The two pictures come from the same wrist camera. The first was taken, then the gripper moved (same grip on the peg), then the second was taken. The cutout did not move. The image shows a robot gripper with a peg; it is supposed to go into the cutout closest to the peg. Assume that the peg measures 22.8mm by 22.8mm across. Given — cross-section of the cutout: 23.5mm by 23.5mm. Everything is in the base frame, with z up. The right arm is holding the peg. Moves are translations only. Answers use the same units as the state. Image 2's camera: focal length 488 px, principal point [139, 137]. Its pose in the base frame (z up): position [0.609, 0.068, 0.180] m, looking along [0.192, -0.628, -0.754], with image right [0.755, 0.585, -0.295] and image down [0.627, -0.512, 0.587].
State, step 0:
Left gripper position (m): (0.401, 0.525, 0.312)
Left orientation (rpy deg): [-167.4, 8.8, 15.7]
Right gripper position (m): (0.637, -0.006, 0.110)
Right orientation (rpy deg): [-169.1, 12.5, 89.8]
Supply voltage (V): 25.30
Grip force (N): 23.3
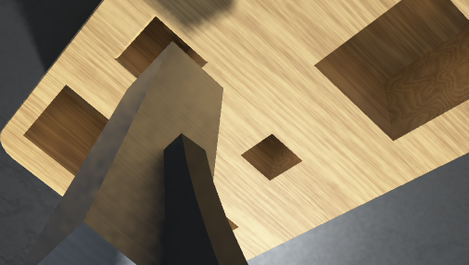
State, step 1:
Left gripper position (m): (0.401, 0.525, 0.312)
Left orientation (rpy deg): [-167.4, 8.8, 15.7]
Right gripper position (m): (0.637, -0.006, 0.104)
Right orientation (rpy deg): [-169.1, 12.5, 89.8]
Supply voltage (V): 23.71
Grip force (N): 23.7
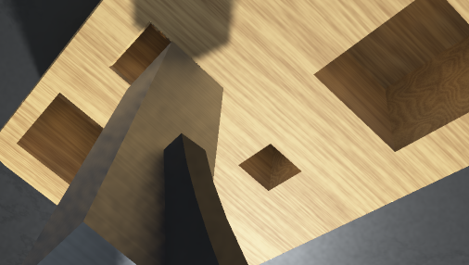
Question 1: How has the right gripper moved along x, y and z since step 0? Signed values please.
(0.000, 0.000, -0.006)
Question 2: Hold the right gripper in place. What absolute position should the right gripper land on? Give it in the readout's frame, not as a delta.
(0.637, -0.006, 0.104)
